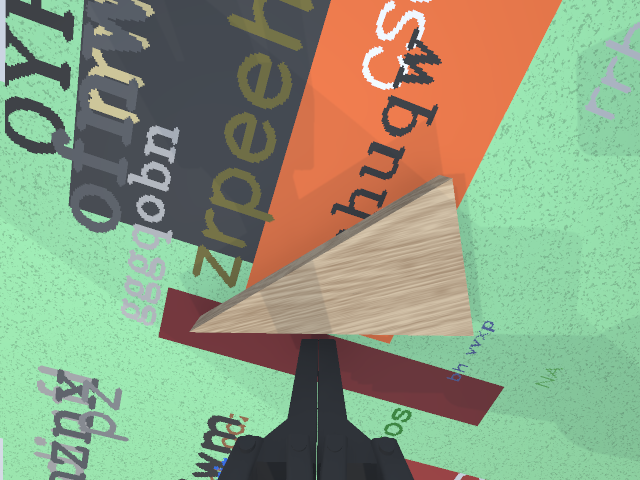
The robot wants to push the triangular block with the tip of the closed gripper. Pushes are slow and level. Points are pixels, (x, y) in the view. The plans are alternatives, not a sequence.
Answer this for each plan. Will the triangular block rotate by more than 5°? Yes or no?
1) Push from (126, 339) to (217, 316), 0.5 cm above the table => No
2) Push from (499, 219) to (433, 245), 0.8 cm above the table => No
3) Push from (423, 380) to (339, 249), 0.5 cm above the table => No
